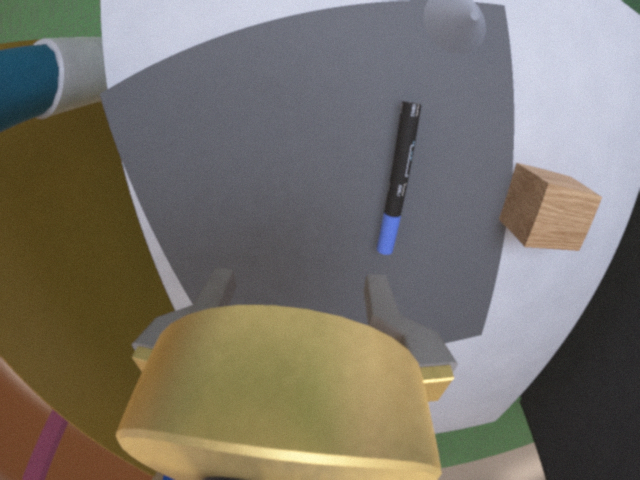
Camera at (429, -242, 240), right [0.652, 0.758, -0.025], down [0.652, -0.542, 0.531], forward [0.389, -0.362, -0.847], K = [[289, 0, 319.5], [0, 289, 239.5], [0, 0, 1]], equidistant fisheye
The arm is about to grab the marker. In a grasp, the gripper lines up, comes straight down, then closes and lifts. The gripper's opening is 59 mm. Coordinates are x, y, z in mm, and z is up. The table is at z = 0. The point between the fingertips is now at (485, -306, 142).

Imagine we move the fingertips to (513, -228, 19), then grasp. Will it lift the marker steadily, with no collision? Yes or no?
No

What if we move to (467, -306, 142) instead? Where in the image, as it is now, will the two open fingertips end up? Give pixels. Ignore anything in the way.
(205, 253) and (339, 259)

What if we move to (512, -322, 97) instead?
(269, 271) and (362, 275)

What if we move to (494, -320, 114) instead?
(244, 268) and (348, 273)

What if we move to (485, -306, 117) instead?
(247, 249) and (359, 253)
